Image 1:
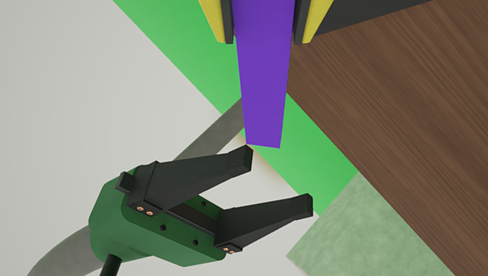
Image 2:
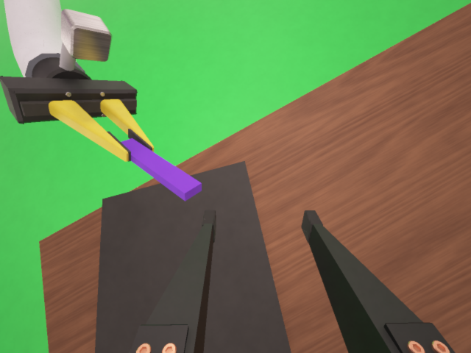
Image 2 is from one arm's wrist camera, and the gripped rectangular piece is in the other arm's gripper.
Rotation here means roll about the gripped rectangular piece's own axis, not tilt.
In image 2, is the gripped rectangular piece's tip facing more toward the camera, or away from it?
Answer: Toward

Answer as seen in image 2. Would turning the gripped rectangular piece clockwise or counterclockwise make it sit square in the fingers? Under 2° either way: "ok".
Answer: Clockwise

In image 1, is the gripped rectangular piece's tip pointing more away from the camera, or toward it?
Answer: Away
